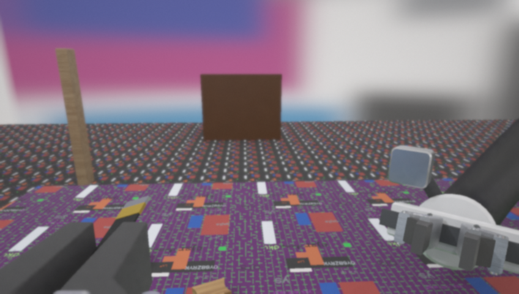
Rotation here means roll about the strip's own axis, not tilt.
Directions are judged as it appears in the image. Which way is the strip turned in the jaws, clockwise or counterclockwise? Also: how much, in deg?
counterclockwise, 18.6°

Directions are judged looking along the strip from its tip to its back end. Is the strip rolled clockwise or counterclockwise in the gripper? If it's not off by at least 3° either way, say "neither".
clockwise

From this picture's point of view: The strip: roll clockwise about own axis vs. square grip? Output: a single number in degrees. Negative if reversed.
-18.6
